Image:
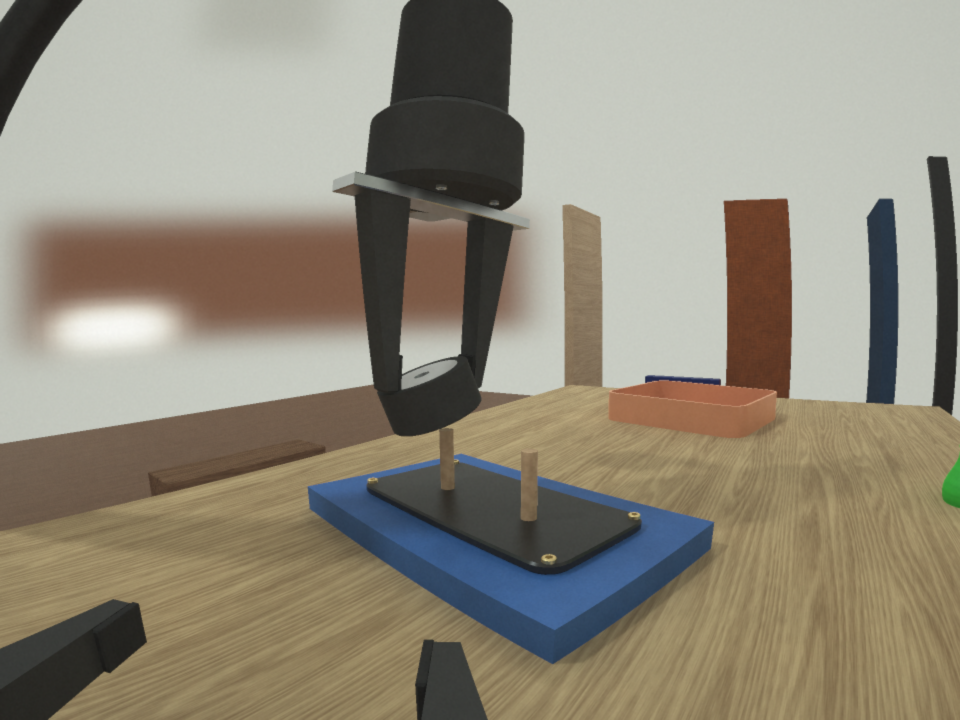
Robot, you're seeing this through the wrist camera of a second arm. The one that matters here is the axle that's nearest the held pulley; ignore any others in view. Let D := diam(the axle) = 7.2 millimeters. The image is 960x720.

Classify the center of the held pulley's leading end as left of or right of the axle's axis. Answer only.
Left
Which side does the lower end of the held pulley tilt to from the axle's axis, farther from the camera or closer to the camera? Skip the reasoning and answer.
Farther
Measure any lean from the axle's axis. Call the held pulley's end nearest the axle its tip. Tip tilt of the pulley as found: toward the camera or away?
As found, the tip is tilted 6.3° away from the camera.
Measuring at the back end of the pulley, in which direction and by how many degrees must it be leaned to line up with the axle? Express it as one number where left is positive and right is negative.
-19.3°
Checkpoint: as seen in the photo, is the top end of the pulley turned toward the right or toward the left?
left
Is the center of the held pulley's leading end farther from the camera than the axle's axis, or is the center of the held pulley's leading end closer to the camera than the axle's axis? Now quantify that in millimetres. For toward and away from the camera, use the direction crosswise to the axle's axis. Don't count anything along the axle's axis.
Hard to tell from this view: probably between 12 mm closer and 2 mm closer. I'd look again from closer, or from another side.
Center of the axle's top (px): (446, 429)
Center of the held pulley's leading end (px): (437, 415)
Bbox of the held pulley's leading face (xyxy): [393, 395, 481, 437]
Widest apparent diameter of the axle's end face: 14 px
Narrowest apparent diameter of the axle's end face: 3 px
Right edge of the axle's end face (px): (453, 429)
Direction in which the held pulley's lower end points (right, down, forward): [0.34, 0.92, 0.21]
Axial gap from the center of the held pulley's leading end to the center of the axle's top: 8 mm
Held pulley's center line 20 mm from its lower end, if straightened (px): (436, 374)
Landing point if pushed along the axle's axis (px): (438, 432)
